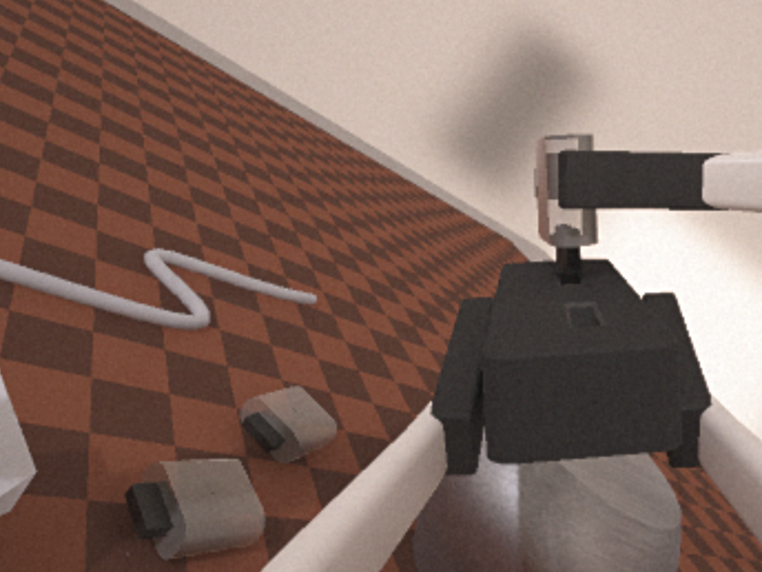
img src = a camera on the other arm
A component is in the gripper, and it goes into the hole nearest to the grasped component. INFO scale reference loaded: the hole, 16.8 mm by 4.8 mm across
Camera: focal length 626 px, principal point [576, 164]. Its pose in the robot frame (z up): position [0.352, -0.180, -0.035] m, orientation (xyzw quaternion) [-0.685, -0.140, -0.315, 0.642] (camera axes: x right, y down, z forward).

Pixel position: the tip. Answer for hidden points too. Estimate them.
[568, 268]
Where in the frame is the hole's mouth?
[569, 276]
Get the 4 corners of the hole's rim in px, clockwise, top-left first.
[557, 271], [576, 270], [582, 282], [561, 283]
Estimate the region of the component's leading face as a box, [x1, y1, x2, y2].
[556, 263, 581, 273]
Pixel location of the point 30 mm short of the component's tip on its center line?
[562, 146]
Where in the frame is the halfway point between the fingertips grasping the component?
[547, 177]
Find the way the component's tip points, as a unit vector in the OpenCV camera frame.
[0.05, 1.00, 0.01]
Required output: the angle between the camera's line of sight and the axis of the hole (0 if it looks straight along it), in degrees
80°
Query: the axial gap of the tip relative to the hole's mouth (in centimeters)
0.2 cm
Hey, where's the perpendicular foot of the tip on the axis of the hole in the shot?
[569, 269]
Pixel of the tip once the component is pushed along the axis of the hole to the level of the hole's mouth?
[568, 274]
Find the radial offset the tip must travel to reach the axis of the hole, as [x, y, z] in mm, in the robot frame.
[-0.4, -2.1, 0.1]
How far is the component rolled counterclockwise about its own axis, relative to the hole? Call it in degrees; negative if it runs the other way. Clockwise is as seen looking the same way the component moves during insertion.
7
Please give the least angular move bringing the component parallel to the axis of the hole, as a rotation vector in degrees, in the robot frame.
[0, 0, 0]
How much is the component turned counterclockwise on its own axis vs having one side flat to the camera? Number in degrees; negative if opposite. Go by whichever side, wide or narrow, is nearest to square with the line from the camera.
11
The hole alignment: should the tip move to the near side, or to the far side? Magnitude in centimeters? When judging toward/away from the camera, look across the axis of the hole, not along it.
Hard to tell from this view: somewhere between 0.9 cm to the near side and 0.4 cm to the far side. A closer look or another angle would help.
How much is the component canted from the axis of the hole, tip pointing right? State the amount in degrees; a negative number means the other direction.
0
